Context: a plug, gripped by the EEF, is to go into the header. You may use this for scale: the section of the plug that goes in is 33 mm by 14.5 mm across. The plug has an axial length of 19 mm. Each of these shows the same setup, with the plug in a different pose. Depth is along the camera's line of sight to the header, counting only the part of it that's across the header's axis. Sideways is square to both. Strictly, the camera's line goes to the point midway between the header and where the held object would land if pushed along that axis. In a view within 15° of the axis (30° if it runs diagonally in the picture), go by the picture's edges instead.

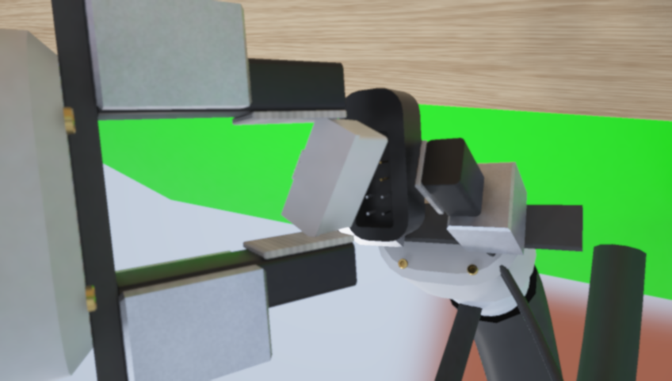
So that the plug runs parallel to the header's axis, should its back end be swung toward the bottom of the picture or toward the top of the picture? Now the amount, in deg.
down, 3°

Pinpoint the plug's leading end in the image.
[352, 174]

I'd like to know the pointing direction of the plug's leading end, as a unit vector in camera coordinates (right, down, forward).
[0.59, -0.07, 0.80]

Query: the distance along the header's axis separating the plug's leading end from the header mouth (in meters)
0.0110 m

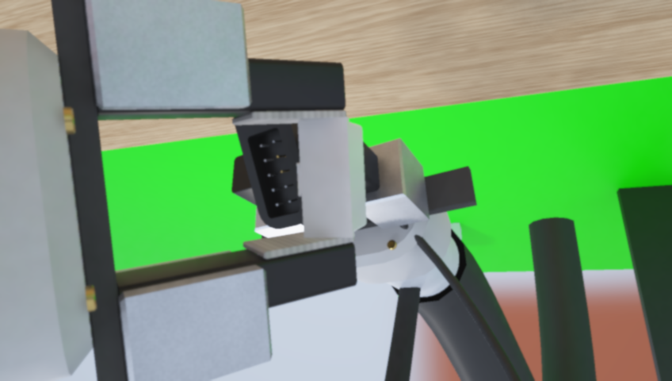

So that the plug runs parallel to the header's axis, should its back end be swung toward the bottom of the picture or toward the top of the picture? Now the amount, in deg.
down, 3°

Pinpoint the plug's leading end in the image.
[343, 176]

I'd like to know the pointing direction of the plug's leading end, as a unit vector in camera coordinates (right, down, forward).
[0.29, -0.05, 0.96]

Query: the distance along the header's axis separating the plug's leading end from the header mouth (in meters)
0.0122 m

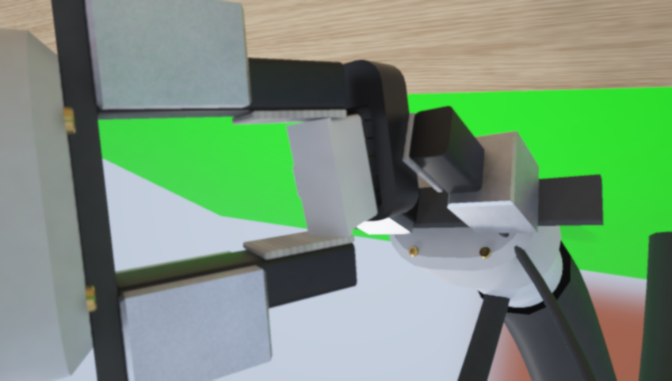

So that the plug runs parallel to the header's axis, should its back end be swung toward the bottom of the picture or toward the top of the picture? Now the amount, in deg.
up, 7°

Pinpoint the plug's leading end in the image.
[350, 167]

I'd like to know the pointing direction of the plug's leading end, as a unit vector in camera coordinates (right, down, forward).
[0.54, -0.24, 0.81]

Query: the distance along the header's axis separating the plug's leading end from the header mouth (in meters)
0.0037 m

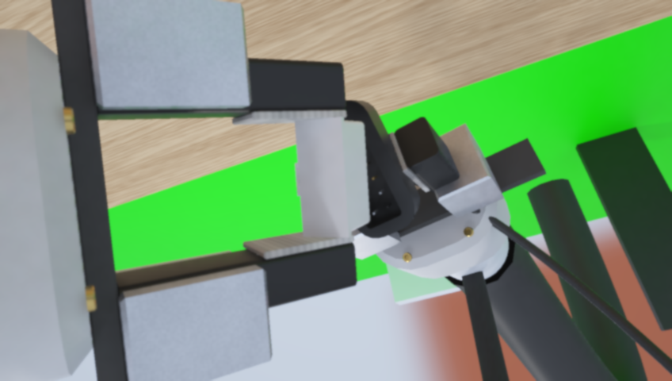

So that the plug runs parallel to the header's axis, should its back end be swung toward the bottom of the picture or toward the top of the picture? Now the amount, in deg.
down, 7°

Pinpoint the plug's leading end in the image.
[346, 173]

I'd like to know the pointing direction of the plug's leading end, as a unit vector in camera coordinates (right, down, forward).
[0.40, -0.11, 0.91]

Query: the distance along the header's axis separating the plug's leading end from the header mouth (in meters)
0.0207 m

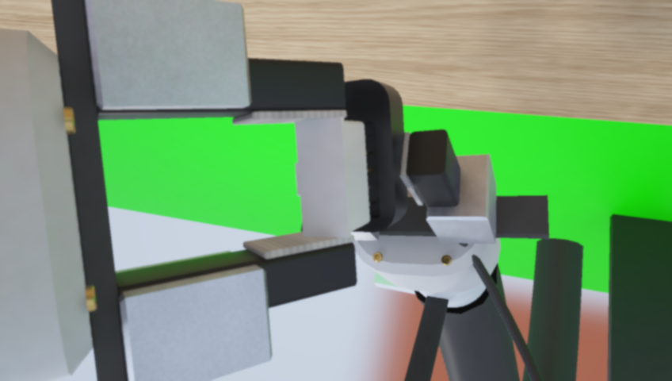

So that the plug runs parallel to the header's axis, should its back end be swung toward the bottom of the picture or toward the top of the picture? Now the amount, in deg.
0°

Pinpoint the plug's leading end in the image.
[346, 173]

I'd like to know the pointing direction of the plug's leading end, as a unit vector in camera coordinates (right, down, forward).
[0.40, -0.11, 0.91]

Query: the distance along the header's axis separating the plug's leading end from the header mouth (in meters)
0.0097 m

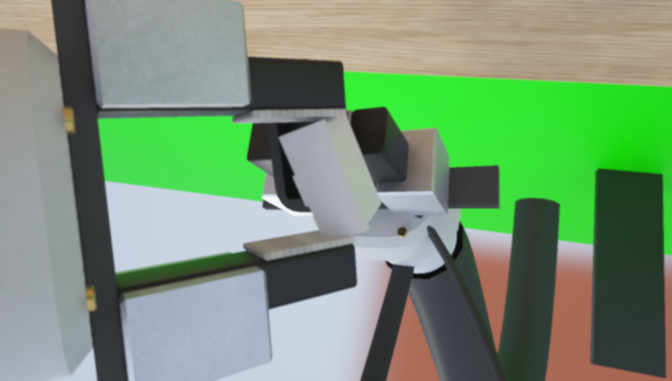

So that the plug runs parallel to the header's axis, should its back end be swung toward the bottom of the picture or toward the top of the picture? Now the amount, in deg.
up, 8°

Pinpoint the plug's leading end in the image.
[344, 165]

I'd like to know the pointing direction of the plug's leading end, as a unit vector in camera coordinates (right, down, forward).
[0.34, -0.33, 0.88]

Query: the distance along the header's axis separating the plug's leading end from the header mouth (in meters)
0.0032 m

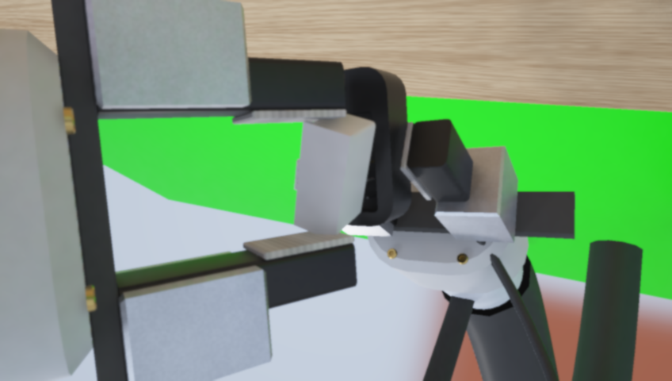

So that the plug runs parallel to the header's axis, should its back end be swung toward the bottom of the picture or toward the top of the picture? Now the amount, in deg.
up, 15°

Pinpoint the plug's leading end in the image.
[348, 164]

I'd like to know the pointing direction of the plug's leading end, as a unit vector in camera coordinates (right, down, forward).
[0.46, -0.36, 0.81]

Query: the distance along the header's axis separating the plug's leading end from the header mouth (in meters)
0.0047 m

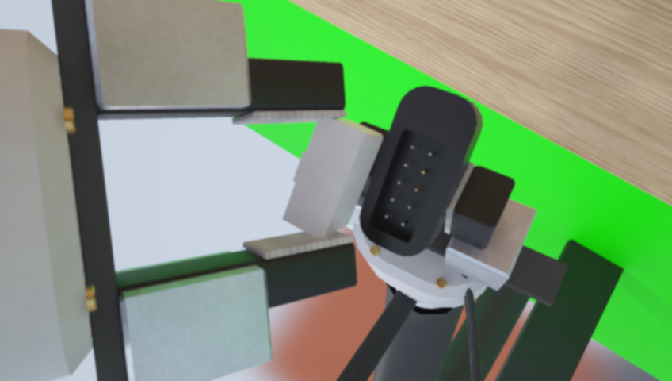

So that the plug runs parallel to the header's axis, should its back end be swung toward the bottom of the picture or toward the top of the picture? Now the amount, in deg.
0°

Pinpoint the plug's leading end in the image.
[346, 173]

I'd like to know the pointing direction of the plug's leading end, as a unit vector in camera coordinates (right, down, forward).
[0.40, -0.11, 0.91]

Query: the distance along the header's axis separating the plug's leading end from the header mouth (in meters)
0.0002 m
